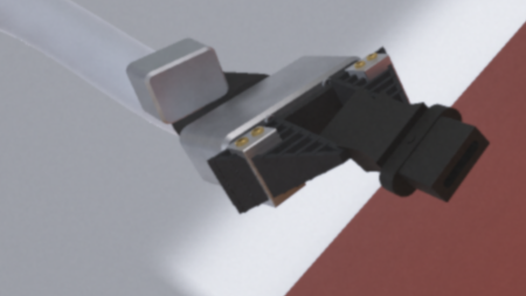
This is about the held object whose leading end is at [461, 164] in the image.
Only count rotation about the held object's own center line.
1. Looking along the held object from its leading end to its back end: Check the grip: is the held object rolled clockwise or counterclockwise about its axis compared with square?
Counterclockwise

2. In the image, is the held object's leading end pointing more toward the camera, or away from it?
Toward

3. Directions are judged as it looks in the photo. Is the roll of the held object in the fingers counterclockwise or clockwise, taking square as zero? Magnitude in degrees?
Counterclockwise, 20°
